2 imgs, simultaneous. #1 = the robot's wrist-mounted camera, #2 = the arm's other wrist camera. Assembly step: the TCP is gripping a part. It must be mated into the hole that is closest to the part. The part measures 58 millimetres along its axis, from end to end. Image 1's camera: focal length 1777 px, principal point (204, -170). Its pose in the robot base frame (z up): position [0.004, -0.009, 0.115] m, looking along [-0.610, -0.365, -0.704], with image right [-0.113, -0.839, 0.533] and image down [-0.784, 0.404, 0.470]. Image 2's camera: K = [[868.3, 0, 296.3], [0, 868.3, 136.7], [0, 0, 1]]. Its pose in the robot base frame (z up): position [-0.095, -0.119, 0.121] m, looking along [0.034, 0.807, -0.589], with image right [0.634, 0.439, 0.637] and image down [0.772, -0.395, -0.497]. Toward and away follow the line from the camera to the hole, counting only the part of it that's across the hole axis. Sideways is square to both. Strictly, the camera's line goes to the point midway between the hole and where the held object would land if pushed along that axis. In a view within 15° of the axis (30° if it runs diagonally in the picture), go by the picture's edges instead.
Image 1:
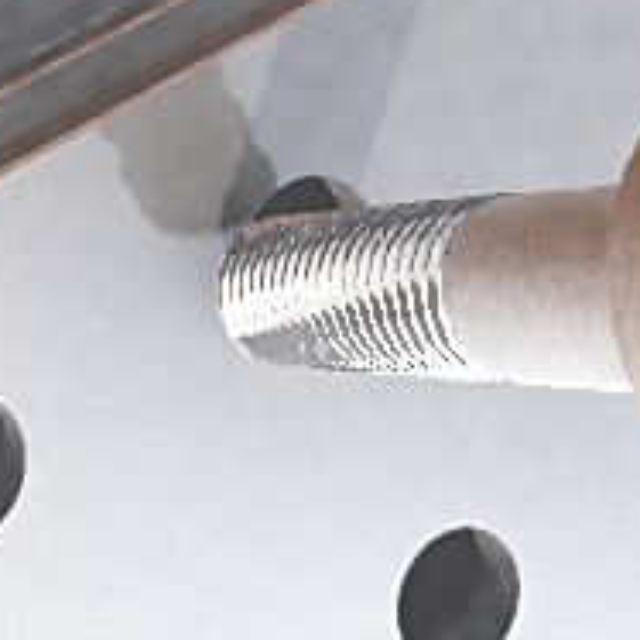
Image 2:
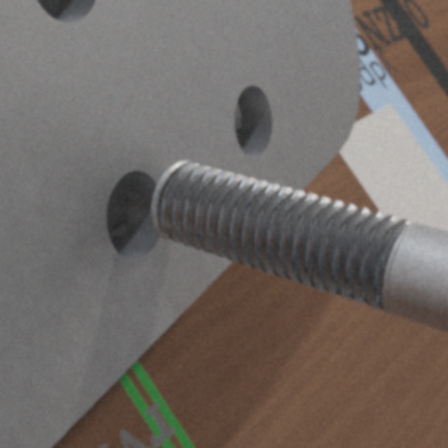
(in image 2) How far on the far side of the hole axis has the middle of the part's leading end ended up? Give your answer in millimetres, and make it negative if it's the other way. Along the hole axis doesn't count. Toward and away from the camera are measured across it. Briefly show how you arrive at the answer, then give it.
Image 2: tip at (176, 198), hole at (136, 215)
Image 1: tip at (279, 289), hole at (313, 250)
Let g be the gap along the axis, d the offset away from image 2's camera, and s the offset downward in image 2
s ≈ -2.1 mm
In image 2 it looks 4.6 mm out along the axis: 0.78 g + 0.63 d + 0.01 s = 4.6
In image 1 it looks -1.1 mm out along the axis: 0.49 g - 0.81 d - 0.32 s = -1.1
Solving: g = 2.8 mm, d = 3.9 mm
Final answer: 3.9
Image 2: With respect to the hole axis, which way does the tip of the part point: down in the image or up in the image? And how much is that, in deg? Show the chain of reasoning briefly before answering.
Tip at (176, 198)
30 mm back along its center line: (405, 268)
If it were straight, that would be at (412, 205)
The difference has a component of 63.8 px down in the image
At about 9.81 px/mm, that's 63.8 / 9.81 = 6.5 mm
Its tail end leans asin(6.5 / 30) = 13° that way, so its tip points up in the image
Final answer: 13 deg up
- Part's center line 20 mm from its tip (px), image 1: (427, 288)
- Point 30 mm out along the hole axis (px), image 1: (559, 360)
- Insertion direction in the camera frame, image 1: [-0.39, 0.02, 0.92]
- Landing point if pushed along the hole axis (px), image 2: (157, 198)
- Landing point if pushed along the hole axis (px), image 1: (261, 281)
